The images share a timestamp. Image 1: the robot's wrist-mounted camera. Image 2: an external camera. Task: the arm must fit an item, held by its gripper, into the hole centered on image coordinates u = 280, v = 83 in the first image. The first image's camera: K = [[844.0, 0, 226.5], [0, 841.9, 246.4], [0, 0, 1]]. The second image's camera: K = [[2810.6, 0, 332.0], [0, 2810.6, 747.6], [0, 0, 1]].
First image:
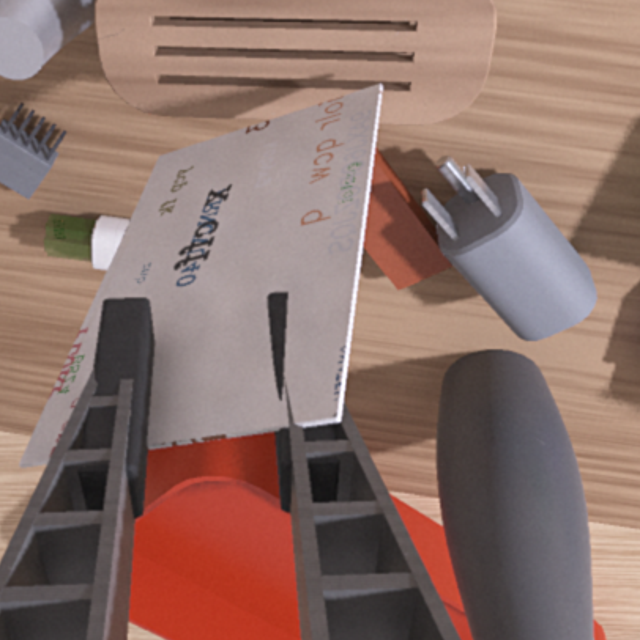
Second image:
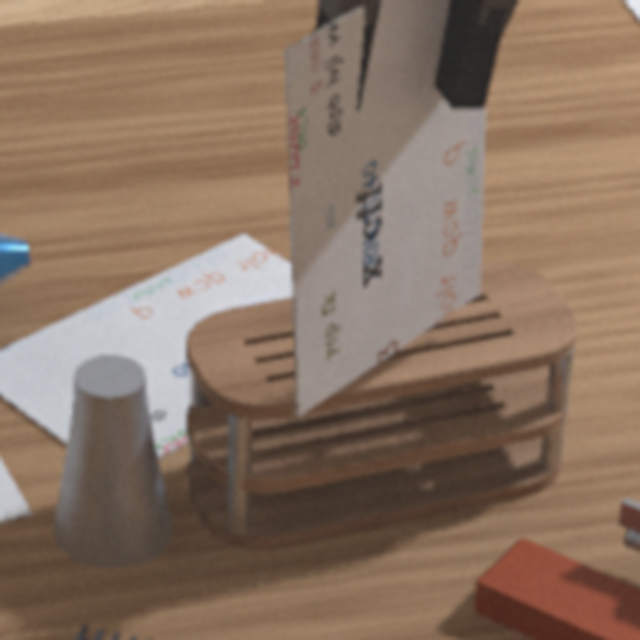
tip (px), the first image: (264, 123)
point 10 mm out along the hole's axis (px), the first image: (276, 105)
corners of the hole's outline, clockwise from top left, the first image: (156, 75), (409, 82), (408, 91), (157, 84)
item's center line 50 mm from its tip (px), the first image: (216, 277)
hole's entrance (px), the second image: (390, 355)
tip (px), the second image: (390, 353)
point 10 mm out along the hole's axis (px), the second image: (393, 315)
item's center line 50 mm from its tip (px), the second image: (390, 151)
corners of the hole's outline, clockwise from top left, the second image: (265, 375), (509, 329), (513, 334), (269, 381)
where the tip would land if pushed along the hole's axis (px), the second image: (388, 376)
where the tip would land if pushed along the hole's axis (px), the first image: (266, 110)
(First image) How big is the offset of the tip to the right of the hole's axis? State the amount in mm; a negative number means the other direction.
-2
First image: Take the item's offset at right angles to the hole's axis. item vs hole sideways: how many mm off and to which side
2 mm, left
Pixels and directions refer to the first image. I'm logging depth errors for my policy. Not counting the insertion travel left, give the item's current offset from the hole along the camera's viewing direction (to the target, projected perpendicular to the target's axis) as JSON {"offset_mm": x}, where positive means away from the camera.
{"offset_mm": 7}
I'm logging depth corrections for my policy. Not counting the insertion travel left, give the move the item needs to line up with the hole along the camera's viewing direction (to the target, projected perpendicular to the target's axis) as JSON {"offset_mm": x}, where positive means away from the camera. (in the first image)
{"offset_mm": -7}
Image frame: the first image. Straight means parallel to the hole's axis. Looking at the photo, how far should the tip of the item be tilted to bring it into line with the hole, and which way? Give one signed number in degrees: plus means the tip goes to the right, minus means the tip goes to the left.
-3.6°
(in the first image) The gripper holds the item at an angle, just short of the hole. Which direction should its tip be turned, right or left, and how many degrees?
Left, 3.6 degrees
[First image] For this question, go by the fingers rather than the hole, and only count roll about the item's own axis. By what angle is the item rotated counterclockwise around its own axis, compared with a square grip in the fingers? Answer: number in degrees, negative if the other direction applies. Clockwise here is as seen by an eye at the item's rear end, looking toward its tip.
25.4
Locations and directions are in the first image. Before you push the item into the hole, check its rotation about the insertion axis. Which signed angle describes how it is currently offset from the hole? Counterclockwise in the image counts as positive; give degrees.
+24.8°
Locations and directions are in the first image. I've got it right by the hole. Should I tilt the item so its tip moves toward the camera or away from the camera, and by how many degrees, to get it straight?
Tip away from the camera, 3.6°
